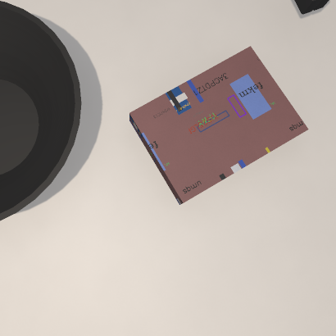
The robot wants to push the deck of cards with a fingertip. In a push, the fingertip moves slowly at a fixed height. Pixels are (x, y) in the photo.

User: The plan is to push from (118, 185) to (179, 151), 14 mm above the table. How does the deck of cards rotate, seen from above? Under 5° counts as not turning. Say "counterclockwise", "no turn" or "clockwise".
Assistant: no turn
